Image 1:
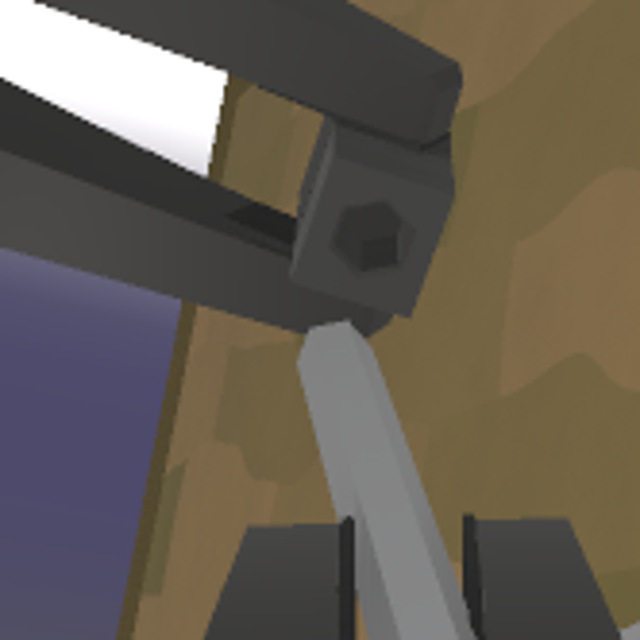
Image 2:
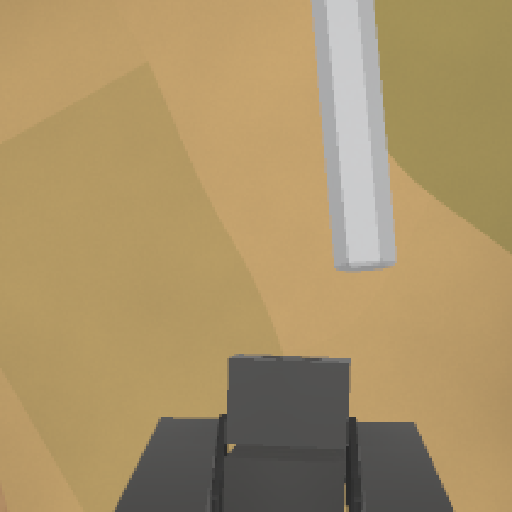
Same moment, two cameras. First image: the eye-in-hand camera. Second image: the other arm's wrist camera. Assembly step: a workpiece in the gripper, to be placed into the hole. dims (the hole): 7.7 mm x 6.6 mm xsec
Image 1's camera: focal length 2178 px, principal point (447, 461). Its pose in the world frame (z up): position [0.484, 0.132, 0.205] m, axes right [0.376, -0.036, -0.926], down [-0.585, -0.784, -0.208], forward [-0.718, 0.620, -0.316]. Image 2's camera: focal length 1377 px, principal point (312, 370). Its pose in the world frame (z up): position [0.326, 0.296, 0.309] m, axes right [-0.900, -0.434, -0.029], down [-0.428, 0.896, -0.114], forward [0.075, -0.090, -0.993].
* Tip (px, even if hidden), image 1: (334, 353)
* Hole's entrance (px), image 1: (372, 239)
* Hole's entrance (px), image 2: (291, 358)
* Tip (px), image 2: (365, 268)
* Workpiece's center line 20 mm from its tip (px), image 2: (350, 97)
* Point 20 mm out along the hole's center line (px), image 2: (299, 186)
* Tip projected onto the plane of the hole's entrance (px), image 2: (361, 361)
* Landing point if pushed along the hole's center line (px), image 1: (336, 309)

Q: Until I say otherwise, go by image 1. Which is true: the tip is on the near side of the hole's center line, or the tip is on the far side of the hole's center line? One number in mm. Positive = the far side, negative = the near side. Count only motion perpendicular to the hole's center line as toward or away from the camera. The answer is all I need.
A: 7.5

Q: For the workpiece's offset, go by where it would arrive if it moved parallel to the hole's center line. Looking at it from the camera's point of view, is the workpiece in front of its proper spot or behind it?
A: behind

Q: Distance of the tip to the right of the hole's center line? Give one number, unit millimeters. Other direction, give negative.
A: -3.4

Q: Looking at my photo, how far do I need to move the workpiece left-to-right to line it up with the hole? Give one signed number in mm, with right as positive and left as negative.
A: +3.4 mm

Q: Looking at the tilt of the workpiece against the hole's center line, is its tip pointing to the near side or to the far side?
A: Far side

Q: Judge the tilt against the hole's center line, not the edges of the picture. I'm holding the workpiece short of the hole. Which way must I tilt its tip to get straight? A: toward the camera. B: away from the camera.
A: A

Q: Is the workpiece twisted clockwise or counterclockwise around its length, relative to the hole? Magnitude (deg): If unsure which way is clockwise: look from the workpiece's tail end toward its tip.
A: 3 degrees clockwise

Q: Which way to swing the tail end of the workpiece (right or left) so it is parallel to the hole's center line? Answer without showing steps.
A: Left

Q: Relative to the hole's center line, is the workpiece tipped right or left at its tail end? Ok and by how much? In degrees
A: 7 degrees right
